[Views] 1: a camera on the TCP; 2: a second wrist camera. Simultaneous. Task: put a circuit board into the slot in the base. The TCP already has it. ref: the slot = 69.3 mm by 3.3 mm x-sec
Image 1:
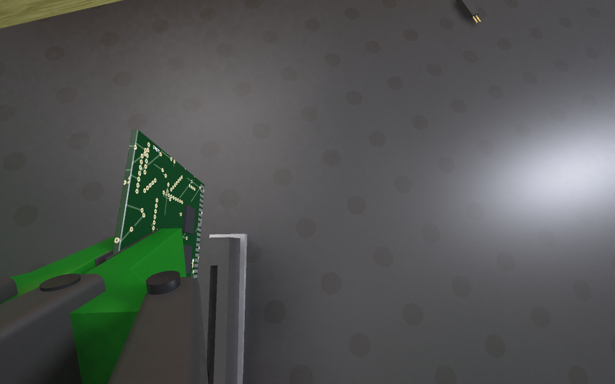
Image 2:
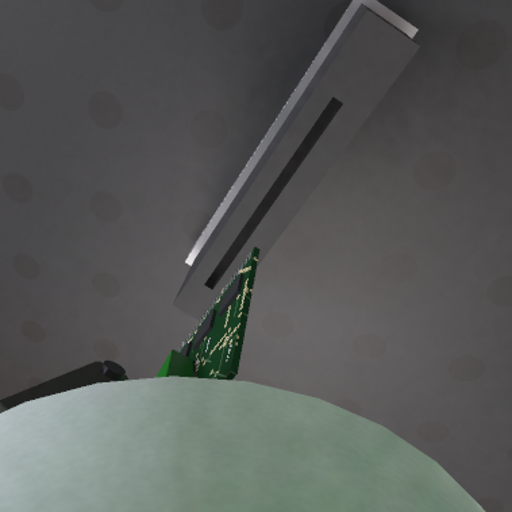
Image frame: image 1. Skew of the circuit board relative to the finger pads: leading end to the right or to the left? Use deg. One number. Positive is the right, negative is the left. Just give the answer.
0
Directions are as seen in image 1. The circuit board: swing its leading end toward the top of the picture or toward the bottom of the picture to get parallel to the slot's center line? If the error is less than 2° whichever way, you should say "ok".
Up
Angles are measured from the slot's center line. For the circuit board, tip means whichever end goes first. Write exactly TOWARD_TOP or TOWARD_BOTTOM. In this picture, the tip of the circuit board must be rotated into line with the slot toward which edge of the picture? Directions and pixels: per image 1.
TOWARD_TOP
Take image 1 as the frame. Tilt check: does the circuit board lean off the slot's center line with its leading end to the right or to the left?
Right
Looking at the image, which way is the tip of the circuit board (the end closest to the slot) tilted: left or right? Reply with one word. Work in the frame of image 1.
right
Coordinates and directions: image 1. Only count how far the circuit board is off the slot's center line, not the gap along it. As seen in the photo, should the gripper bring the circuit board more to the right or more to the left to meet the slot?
It should bring it more to the right.
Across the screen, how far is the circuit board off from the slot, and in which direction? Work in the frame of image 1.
3 mm to the left
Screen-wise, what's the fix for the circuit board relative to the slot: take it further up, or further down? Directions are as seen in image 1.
Take it further down on the screen.
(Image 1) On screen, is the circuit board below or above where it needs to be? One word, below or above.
above
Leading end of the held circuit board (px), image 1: (196, 266)
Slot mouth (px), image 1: (211, 344)
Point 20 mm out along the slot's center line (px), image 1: (197, 364)
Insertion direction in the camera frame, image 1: [-0.09, 0.18, 0.98]
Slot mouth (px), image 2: (266, 204)
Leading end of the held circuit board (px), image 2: (197, 327)
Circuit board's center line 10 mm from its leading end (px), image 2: (191, 349)
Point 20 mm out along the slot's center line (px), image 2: (258, 229)
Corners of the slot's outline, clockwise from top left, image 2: (333, 96), (343, 103), (212, 290), (204, 284)
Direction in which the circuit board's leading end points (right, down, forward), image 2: [0.18, -0.60, 0.78]
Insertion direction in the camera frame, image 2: [0.21, -0.50, 0.84]
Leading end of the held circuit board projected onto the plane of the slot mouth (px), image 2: (210, 293)
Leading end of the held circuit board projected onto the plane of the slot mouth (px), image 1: (210, 262)
